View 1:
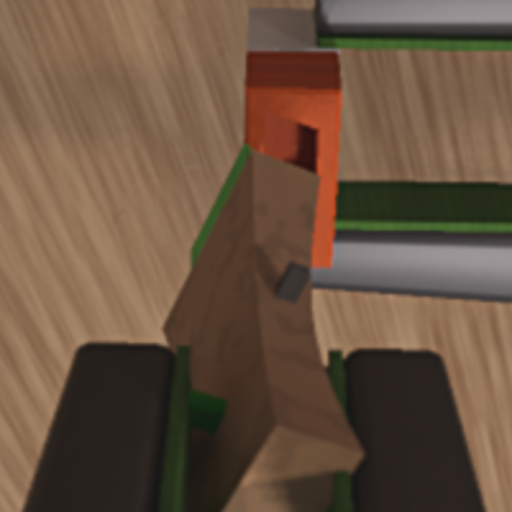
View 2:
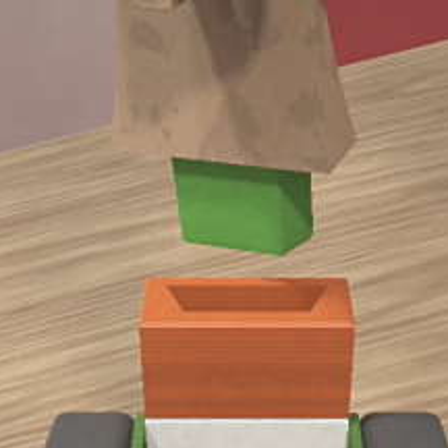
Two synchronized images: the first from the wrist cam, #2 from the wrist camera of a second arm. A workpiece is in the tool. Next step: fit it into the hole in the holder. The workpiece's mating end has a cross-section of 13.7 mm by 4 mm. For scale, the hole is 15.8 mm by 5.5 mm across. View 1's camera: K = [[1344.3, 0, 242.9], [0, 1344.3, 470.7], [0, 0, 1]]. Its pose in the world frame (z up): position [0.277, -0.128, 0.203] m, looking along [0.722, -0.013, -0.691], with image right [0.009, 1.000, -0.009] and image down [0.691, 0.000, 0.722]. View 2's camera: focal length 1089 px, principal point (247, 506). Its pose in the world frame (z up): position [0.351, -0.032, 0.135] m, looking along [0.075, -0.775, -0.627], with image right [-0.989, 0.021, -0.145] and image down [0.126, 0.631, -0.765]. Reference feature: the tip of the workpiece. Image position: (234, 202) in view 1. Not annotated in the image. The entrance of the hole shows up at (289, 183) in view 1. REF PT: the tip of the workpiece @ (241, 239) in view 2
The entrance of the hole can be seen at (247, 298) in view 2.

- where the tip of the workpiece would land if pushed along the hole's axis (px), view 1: (235, 187)
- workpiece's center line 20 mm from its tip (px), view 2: (220, 27)
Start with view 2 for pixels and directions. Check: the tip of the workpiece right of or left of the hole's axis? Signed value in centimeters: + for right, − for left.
-0.1
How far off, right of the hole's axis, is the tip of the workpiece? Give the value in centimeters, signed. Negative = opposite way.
-0.1
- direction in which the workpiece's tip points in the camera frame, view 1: [-0.04, -0.68, 0.73]
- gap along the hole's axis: 0.3 cm
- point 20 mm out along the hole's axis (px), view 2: (247, 84)
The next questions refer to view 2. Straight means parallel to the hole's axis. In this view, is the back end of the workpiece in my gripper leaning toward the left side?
Yes
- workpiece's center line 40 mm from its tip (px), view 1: (251, 469)
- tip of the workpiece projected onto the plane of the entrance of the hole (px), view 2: (241, 272)
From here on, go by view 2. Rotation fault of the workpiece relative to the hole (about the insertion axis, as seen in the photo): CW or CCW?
CW
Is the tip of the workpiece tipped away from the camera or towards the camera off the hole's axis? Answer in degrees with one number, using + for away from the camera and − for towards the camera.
4
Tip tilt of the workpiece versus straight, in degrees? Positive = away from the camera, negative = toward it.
+4°
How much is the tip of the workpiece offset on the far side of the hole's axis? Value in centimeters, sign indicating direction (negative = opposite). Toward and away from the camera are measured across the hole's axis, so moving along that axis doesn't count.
0.6
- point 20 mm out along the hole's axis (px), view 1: (290, 280)
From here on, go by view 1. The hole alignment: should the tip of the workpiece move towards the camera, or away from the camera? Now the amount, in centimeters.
towards, 0.1 cm
